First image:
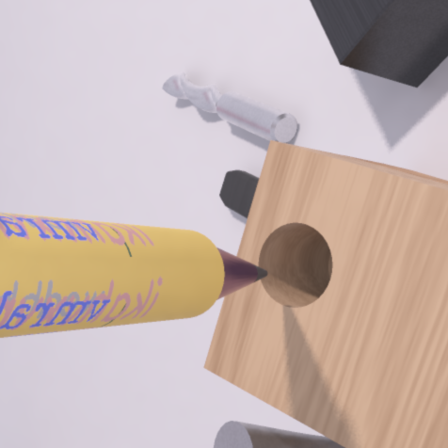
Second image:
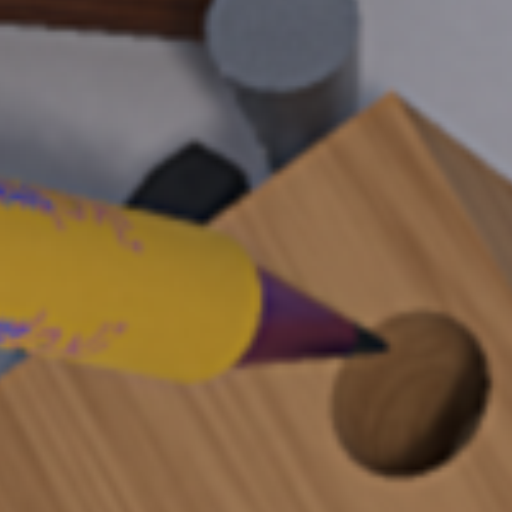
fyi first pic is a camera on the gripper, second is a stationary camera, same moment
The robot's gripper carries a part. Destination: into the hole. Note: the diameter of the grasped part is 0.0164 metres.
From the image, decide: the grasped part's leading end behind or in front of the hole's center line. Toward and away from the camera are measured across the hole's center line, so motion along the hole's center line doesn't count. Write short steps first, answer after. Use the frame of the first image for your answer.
The first image: leading end at (264, 273), hole at (294, 265)
The second image: leading end at (382, 346), hole at (410, 394)
Let g be the gap along the axis, d the offset away from the first image's camera, and s the offset downward in the first image
s ≈ 1.9 mm
In the first image it looks 6.5 mm out along the axis: 0.53 g + 0.85 d - 0.01 s = 6.5
In the second image it looks -2.7 mm across the axis (down is positive): -1.0 d - 0.06 s = -2.7
Solving: g = 8.2 mm, d = 2.6 mm
=> Behind
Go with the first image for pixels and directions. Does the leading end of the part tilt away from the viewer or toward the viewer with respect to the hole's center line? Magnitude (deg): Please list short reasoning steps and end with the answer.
Leading end at (264, 273)
50 mm back along its center line: (149, 274)
If it were straight, that would be at (105, 274)
The difference has a component of 40.1 px toward the viewer
At about 4.12 px/mm, that's 40.1 / 4.12 = 9.7 mm
Its rear end leans asin(9.7 / 50) = 11° that way, so its leading end points away from the viewer
=> 11° away
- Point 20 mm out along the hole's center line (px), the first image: (242, 264)
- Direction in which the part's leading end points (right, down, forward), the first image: [0.56, 0.00, 0.83]
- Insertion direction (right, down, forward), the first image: [0.71, 0.00, 0.71]
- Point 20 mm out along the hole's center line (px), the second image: (335, 344)
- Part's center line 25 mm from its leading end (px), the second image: (260, 319)
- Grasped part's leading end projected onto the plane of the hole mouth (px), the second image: (412, 366)
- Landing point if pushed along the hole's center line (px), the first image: (284, 273)
